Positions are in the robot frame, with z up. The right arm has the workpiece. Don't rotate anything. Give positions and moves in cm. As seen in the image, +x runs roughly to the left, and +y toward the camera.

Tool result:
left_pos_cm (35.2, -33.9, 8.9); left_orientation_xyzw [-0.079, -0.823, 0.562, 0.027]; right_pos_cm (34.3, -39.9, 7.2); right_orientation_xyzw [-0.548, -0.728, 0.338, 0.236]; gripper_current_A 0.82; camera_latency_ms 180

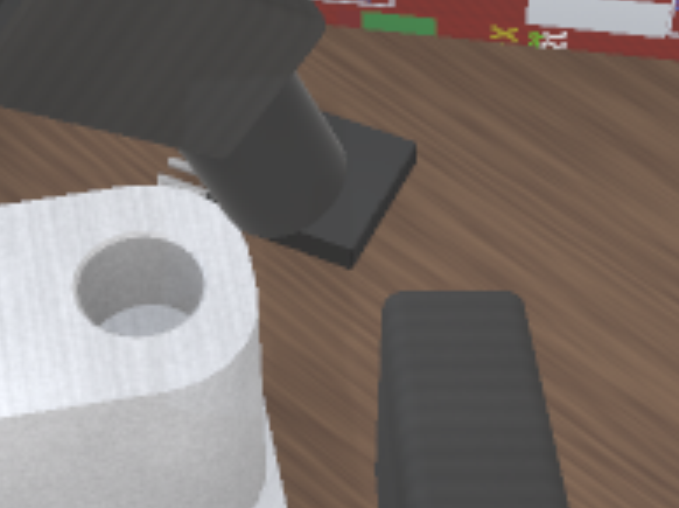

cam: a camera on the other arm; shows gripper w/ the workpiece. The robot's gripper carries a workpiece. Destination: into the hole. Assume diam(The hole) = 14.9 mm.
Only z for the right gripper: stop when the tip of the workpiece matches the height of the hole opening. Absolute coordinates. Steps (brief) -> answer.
Now at (34.3, -39.9, 7.2)
Move by (0.0, 0.0, -2.4)
x: 34.3 + 0.0 = 34.3
y: -39.9 + 0.0 = -39.9
z: 7.2 - 2.4 = 4.8
So: (34.3, -39.9, 4.8)
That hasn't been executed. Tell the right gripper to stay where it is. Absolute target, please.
(34.3, -39.9, 7.2)
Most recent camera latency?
180 ms
